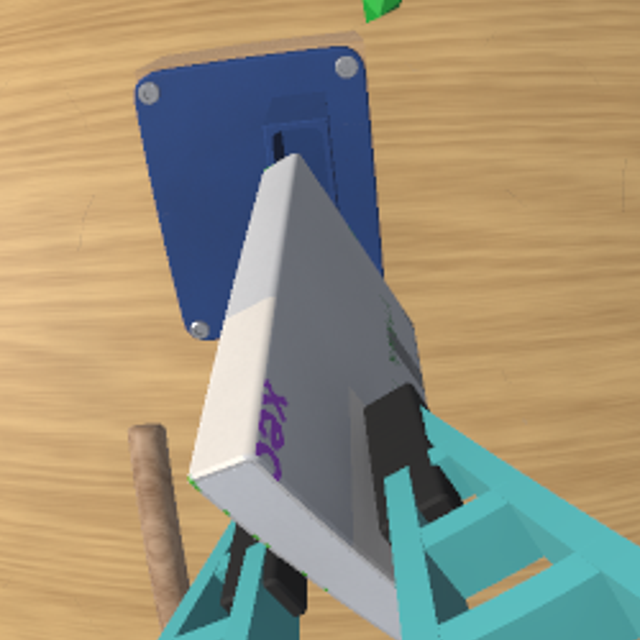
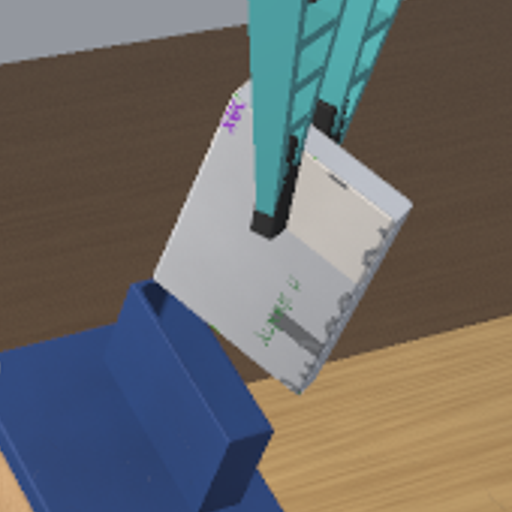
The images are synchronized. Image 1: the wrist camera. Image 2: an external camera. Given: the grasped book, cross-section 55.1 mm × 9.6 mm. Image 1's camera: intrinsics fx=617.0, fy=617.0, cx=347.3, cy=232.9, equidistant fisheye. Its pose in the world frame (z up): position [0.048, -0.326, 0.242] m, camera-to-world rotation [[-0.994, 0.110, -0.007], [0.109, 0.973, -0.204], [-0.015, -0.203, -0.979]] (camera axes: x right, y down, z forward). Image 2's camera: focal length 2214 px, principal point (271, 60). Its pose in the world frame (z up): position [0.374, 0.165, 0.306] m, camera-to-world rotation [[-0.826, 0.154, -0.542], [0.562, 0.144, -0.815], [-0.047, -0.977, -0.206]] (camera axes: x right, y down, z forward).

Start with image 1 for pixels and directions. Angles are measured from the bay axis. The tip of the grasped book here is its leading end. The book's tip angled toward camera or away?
toward
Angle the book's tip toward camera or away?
away
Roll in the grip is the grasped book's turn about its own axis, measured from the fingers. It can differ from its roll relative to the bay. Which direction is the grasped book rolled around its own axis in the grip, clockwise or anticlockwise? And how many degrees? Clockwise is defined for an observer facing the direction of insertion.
0°
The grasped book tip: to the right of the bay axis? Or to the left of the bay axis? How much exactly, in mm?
Right, 8 mm
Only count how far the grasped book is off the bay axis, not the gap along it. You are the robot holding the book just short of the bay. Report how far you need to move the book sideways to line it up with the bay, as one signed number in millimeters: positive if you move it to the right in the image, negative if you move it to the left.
-8 mm
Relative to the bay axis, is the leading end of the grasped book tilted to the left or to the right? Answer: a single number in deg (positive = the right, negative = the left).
2
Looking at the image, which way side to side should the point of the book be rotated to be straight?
Left
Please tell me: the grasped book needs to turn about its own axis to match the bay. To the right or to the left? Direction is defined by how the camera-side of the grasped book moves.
Right
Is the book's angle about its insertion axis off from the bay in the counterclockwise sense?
Yes.
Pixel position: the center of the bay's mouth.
(310, 241)
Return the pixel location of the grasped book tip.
(343, 254)
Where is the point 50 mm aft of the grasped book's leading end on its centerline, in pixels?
(346, 405)
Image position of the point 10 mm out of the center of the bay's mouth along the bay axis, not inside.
(310, 258)
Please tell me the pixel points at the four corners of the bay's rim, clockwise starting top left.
(270, 132), (321, 126), (346, 335), (302, 339)
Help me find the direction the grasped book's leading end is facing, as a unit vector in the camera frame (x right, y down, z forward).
[-0.02, -0.48, 0.88]
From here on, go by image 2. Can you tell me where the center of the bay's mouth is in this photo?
(201, 354)
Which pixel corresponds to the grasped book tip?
(233, 327)
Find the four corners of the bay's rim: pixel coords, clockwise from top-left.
(138, 285), (173, 277), (267, 426), (231, 436)
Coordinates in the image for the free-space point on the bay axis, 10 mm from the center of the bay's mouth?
(210, 332)
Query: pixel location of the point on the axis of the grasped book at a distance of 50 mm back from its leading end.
(284, 225)
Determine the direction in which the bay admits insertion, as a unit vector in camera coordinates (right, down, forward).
[-0.29, 0.71, 0.64]
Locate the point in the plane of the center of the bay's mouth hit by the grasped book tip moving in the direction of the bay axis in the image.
(224, 348)
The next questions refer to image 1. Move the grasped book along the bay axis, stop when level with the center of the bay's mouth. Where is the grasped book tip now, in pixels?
(341, 237)
